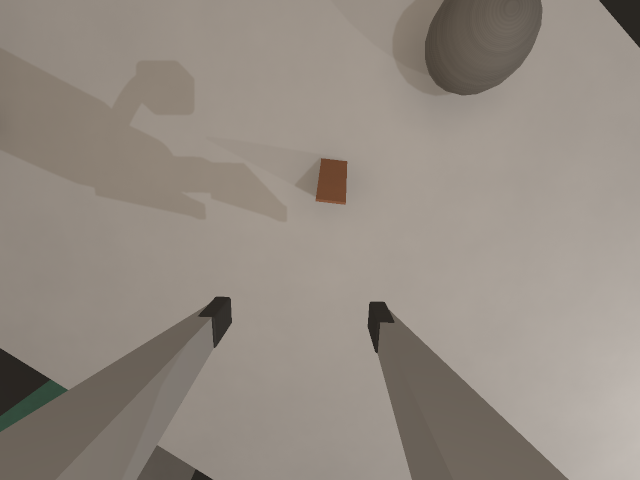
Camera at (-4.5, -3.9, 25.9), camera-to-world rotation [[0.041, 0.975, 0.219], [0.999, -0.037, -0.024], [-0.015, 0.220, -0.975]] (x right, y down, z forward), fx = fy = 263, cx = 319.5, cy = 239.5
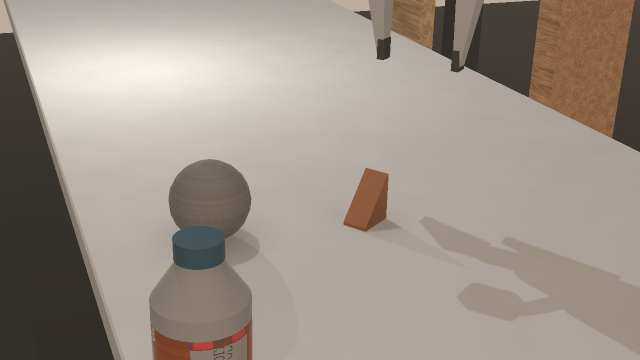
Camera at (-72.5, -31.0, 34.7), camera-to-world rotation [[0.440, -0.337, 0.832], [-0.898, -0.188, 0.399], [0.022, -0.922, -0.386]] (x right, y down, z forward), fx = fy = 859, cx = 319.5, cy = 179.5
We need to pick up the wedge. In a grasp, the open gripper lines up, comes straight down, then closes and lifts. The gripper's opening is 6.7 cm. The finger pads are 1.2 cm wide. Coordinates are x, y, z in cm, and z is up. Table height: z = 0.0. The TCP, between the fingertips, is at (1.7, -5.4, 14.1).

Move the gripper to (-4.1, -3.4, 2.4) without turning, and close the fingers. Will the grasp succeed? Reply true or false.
true

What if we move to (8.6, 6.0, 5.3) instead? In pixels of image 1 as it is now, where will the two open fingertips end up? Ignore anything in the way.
(406, 330) and (484, 333)

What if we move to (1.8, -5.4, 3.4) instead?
(272, 253) and (348, 255)
